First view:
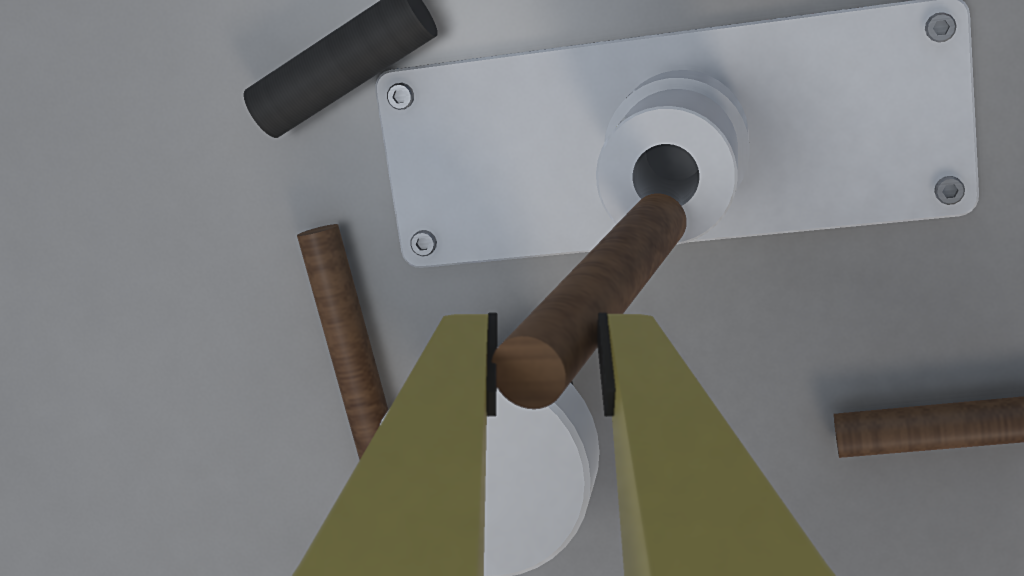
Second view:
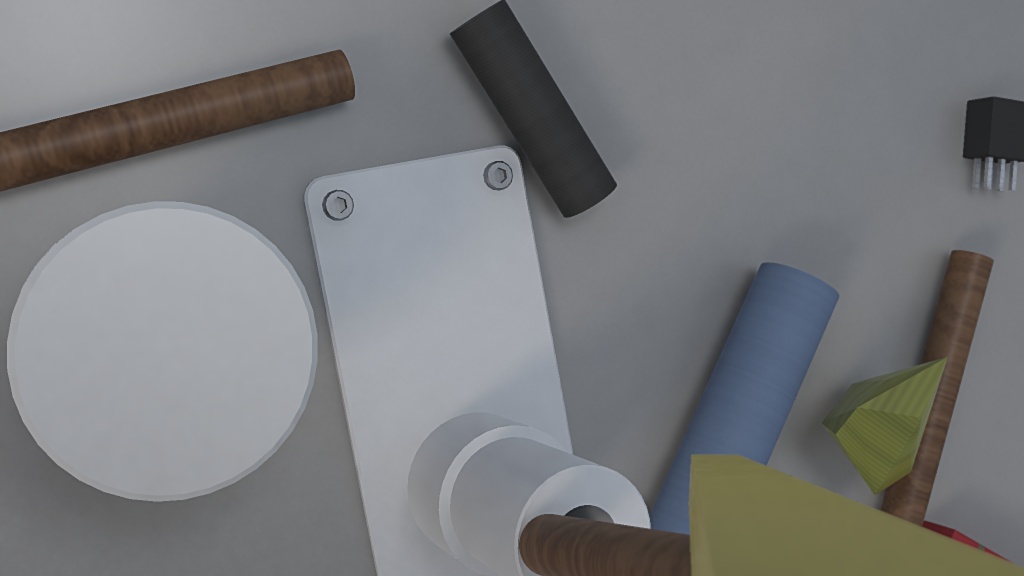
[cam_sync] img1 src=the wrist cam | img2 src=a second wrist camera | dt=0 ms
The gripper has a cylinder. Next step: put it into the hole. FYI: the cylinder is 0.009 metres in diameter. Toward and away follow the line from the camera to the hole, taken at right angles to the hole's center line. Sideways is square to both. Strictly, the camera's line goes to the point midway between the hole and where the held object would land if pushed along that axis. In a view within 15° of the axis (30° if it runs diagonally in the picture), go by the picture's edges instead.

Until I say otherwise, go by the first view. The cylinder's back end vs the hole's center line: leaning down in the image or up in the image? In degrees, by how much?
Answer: 5.0° down
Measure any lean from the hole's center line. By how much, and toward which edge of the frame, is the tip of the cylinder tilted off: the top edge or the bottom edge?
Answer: 5.0° toward the top edge
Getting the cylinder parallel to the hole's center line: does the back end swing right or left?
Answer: right
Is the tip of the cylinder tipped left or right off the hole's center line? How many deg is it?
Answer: 9.5° right
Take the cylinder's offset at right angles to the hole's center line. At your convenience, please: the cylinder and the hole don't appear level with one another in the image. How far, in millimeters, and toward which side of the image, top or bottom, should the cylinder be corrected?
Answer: Toward the top, 7 mm
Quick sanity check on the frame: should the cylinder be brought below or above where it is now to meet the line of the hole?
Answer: Above
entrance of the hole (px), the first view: (665, 177)
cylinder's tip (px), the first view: (659, 220)
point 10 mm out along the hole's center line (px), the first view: (661, 187)
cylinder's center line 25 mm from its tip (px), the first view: (617, 268)
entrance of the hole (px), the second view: (585, 540)
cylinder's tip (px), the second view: (548, 544)
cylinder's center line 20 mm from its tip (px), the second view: (594, 555)
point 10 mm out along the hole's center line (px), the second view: (615, 556)
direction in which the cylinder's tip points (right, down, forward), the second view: [-0.27, 0.13, 0.95]
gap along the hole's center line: 2 mm
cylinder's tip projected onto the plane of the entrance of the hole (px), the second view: (543, 542)
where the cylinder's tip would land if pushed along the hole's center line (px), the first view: (659, 218)
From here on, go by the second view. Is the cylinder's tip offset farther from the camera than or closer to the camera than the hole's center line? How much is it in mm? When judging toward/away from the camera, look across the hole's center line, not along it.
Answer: 6 mm closer
